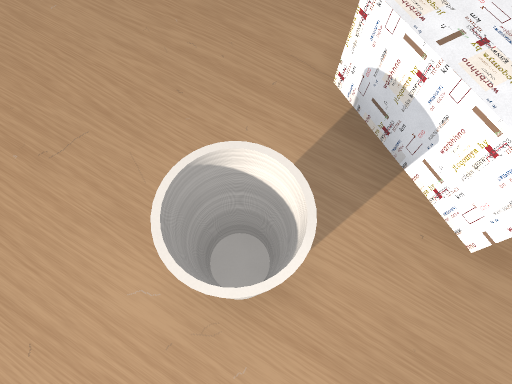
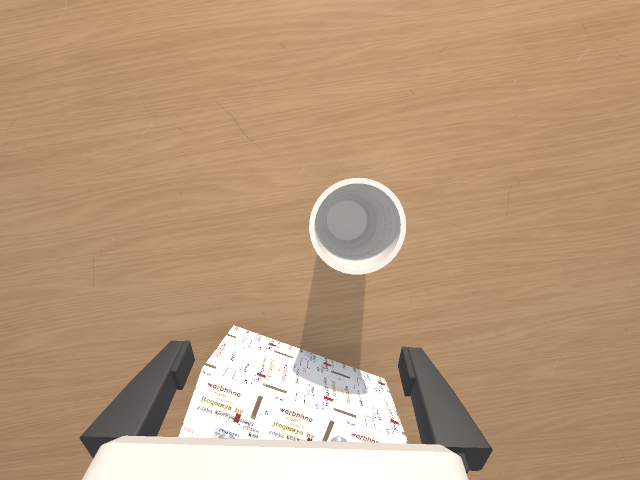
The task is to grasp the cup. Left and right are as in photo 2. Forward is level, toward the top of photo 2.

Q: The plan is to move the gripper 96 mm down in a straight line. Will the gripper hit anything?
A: No.
